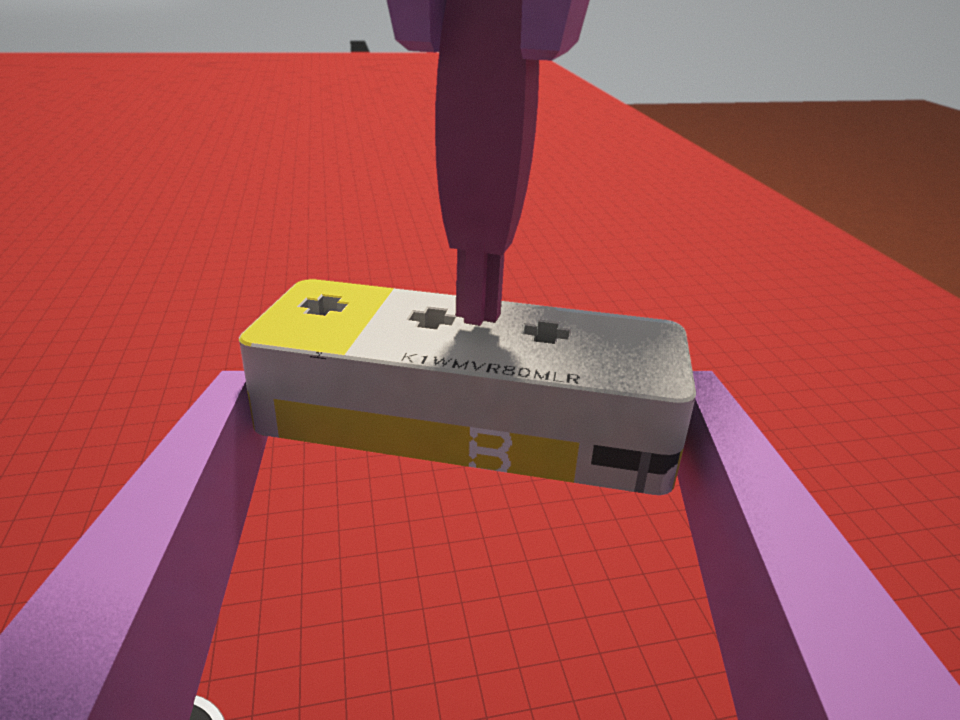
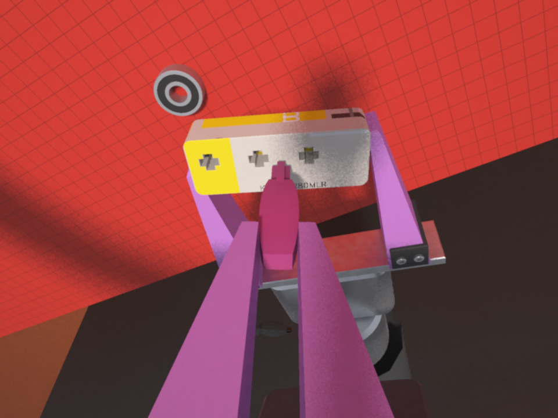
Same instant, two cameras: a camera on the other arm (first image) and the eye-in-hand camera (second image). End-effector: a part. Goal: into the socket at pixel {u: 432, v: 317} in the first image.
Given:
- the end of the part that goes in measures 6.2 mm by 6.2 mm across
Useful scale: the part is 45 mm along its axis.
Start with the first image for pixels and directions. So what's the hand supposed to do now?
Tilt the part's tail end 2 deg toward the camera, pivoting on its leading end. Roll it 5 deg counterclockwise, as seen from its tail end. Move the part 6.9 mm left and 4.4 mm away from the camera. Then push it straight in.
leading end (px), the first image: (477, 316)
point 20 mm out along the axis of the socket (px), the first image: (432, 189)
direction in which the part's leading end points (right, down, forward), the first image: [-0.04, 0.89, 0.46]
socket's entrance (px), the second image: (258, 159)
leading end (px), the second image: (281, 168)
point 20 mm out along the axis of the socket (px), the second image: (254, 194)
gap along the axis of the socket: 2.6 mm
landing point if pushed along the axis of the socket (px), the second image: (281, 164)
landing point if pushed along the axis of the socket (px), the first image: (477, 332)
